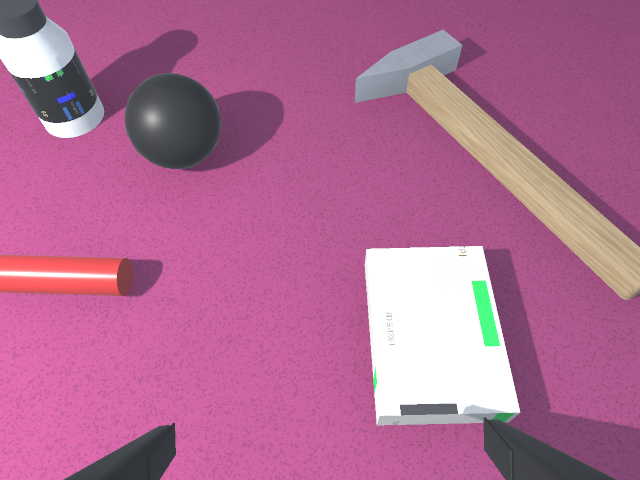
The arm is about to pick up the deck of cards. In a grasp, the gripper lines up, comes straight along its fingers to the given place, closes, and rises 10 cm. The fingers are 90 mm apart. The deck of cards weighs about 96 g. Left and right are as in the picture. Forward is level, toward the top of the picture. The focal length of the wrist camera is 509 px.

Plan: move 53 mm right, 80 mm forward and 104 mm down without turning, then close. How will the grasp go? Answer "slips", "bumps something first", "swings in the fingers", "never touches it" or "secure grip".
secure grip
